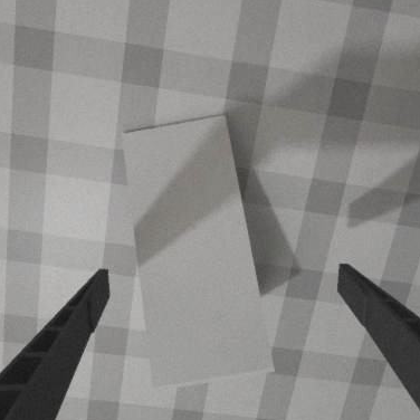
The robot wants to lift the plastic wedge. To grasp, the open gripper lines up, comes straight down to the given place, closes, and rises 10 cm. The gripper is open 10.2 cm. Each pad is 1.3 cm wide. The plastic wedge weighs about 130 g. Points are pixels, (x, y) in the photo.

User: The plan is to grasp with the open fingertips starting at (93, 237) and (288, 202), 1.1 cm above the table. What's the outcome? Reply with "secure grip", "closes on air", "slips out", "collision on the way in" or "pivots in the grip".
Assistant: secure grip
